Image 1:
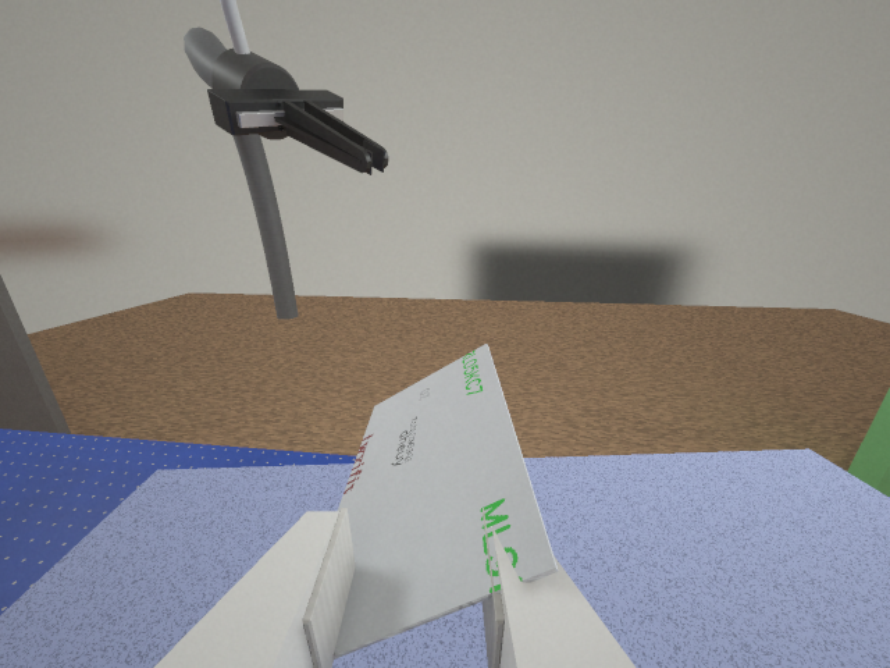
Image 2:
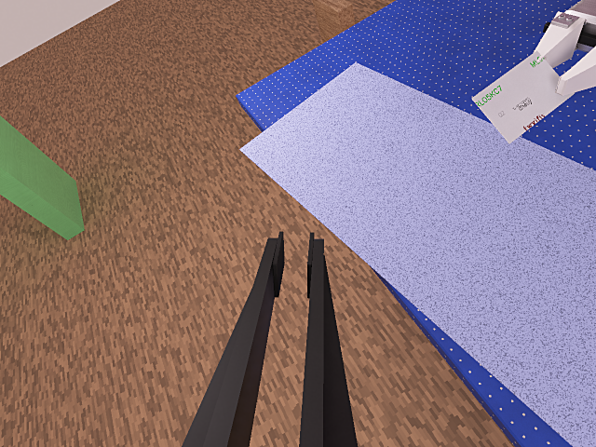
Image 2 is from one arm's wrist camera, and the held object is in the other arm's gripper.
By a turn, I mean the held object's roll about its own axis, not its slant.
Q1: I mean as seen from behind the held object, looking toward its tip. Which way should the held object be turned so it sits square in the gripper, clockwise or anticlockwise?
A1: clockwise

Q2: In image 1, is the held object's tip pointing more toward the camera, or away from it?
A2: away

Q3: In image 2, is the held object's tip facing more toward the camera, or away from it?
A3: toward
